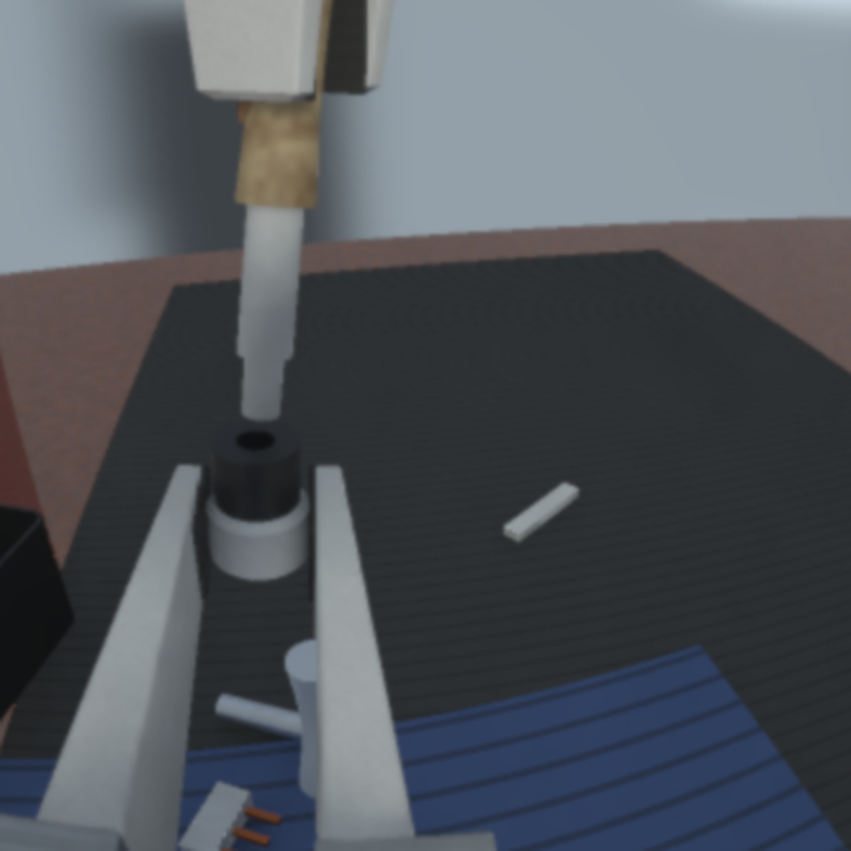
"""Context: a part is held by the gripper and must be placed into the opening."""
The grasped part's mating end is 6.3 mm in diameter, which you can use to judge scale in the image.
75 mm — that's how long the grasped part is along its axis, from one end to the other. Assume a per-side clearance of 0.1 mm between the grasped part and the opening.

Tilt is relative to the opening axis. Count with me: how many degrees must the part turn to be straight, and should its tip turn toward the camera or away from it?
7 degrees, away from the camera.
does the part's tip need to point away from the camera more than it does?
yes
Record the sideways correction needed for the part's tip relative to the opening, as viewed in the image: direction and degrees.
Right, 5°
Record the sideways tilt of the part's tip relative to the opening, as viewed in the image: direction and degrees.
Left, 5°
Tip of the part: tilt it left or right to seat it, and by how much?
Right by 5°
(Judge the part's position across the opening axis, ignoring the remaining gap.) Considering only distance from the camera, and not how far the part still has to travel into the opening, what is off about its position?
It is too far from the camera
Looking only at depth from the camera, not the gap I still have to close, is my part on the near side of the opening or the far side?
It's on the far side.
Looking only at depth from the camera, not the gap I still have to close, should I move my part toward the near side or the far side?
Toward the near side.
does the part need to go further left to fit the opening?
yes
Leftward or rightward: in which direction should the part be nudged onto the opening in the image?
Leftward
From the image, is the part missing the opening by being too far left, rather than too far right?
No
